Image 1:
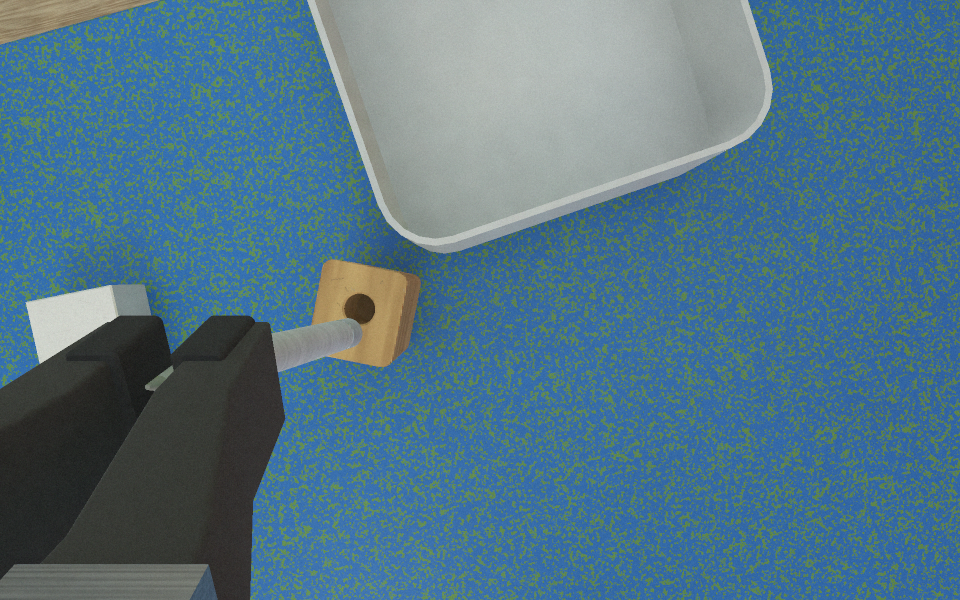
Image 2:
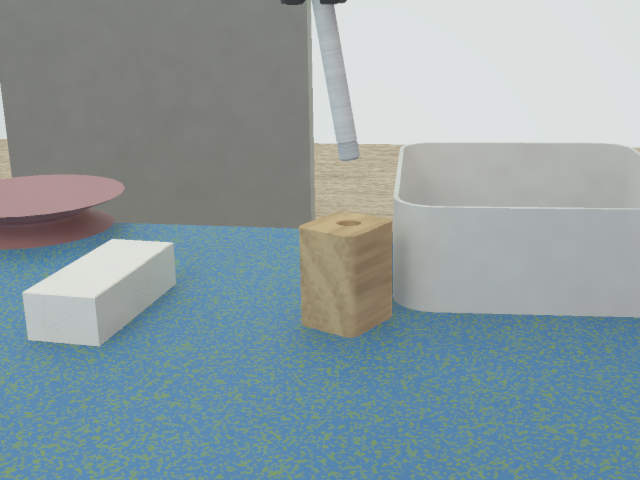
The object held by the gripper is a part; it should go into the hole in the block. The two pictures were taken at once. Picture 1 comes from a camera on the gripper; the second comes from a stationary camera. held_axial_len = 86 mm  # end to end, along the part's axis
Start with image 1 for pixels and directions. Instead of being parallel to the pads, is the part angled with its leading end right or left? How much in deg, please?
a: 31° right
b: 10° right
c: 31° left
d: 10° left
b
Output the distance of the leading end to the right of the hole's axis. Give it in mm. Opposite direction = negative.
3.5
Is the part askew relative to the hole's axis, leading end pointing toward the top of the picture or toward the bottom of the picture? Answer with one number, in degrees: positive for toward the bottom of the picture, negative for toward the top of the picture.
-1
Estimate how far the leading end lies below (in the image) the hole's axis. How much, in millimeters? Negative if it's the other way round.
6.1
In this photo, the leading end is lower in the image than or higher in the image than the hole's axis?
Lower
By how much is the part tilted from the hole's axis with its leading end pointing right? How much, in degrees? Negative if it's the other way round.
10
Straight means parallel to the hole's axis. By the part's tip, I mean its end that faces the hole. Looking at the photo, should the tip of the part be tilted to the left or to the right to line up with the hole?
To the left.
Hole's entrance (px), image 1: (359, 309)
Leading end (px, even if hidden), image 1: (349, 332)
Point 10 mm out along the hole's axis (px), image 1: (353, 310)
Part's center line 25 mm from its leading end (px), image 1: (313, 342)
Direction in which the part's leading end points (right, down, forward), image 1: [0.17, -0.06, 0.98]
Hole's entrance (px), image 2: (348, 222)
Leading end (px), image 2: (350, 159)
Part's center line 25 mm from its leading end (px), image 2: (340, 104)
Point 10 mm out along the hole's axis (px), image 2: (348, 201)
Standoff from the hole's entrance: 31.5 mm
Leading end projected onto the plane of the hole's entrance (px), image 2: (350, 226)
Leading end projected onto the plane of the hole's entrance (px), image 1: (368, 325)
